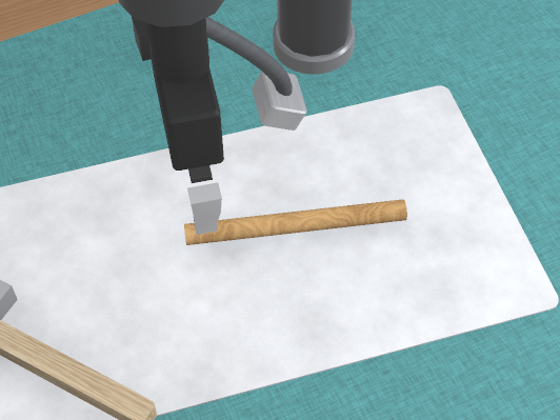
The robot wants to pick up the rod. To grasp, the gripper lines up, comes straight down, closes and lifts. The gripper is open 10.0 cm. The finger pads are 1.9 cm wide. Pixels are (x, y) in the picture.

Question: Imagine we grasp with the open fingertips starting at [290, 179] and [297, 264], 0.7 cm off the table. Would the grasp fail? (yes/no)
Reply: no
